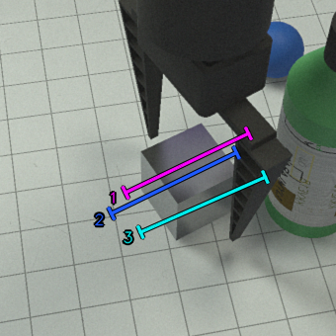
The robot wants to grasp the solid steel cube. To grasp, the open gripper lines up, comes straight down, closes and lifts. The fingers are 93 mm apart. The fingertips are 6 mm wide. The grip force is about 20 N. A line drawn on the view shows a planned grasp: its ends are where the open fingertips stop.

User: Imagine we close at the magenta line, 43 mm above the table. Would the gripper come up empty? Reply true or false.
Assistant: false
